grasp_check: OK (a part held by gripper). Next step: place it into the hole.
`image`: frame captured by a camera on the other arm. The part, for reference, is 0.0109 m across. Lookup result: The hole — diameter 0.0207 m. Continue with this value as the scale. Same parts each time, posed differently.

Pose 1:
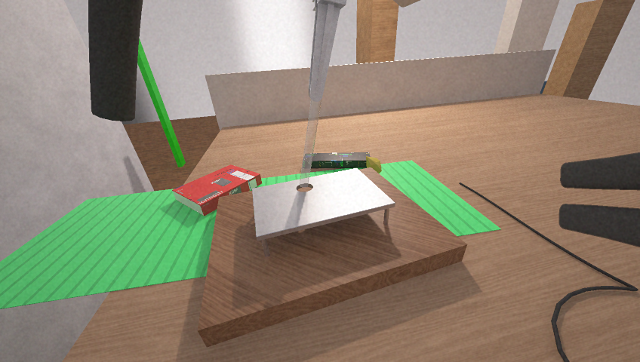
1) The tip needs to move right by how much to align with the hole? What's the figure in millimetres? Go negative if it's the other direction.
+1.1
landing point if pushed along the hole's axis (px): [303, 186]

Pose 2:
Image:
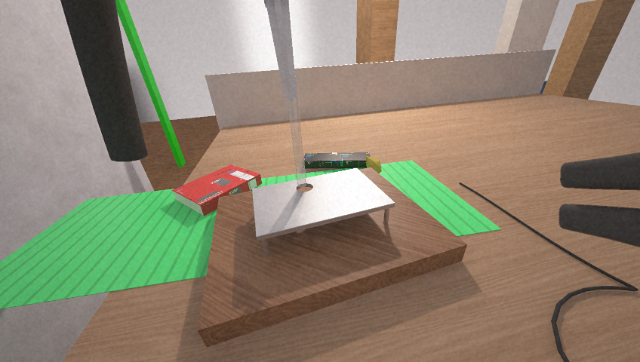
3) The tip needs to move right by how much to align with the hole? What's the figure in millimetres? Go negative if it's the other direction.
+2.7
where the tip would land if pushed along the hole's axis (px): [302, 187]

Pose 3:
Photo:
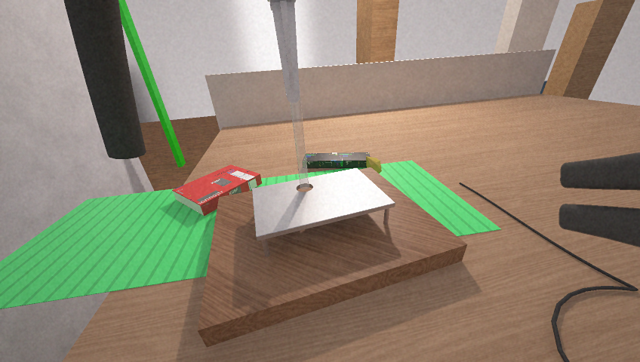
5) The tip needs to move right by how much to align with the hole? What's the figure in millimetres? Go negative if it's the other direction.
0.0
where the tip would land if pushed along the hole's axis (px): [304, 187]

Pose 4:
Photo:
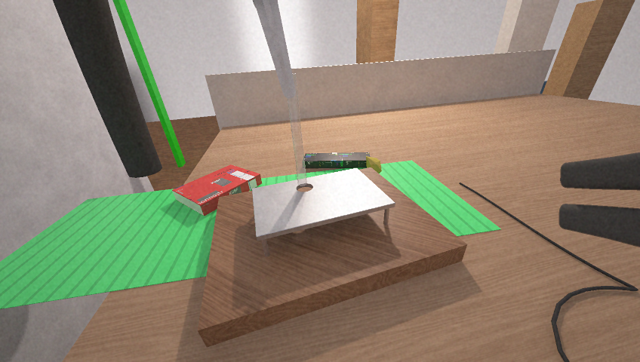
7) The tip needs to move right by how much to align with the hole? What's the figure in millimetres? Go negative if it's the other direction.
+2.2
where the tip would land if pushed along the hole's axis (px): [302, 187]

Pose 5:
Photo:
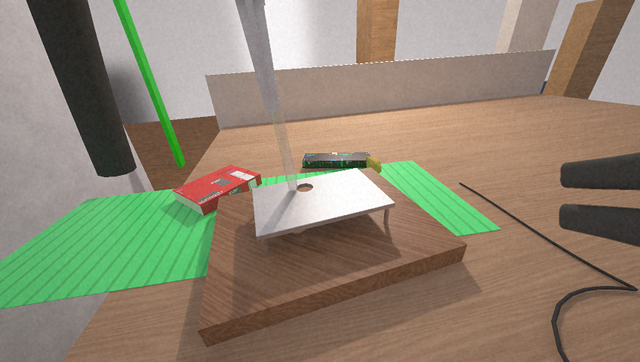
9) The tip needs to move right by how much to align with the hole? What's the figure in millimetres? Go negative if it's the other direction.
+13.5
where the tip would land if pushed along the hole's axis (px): [293, 189]

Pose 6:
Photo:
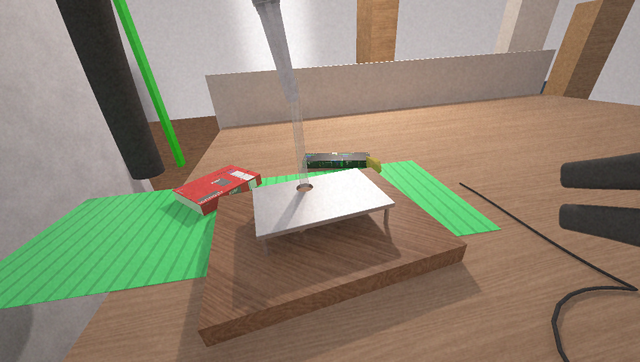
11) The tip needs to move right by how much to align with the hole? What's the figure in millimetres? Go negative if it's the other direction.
-0.2
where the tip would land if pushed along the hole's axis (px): [304, 186]
